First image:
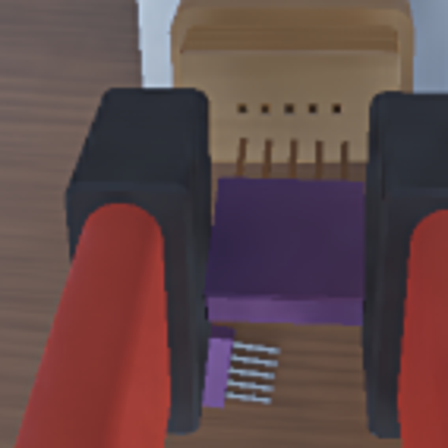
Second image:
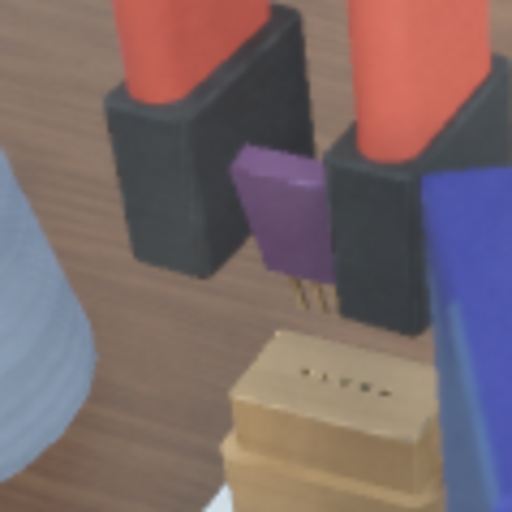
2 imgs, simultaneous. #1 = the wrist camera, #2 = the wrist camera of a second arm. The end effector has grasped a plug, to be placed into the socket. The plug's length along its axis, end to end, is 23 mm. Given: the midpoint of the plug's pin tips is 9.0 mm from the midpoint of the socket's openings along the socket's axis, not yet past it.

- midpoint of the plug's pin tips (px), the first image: [294, 142]
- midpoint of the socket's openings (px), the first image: [289, 109]
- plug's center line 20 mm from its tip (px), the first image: [285, 287]
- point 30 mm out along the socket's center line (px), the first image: [276, 253]
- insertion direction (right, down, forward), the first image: [0.03, -0.49, 0.87]
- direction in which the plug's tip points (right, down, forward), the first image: [0.04, -0.69, 0.73]
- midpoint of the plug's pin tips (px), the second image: [345, 318]
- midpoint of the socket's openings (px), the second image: [345, 381]
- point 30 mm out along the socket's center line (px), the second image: [316, 150]
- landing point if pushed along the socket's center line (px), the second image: [352, 381]
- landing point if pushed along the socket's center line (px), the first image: [297, 106]
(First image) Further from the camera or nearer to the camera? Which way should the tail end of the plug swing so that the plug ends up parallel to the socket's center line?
nearer
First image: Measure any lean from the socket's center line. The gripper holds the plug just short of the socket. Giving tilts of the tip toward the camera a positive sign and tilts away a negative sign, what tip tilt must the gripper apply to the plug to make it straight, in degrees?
-14°
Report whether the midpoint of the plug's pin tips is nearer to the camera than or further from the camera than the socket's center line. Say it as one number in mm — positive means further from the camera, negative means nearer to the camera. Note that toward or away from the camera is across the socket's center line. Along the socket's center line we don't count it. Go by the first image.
-0.4
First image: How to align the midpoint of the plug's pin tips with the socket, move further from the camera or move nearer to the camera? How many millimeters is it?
further, 0.4 mm
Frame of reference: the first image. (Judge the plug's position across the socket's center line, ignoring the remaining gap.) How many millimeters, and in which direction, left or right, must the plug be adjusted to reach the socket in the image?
0.8 mm, left
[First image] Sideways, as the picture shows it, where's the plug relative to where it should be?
Too far right
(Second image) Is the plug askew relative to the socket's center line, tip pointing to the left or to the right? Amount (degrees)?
right, 7°
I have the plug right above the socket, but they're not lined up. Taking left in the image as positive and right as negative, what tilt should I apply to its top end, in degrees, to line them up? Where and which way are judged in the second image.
-7°
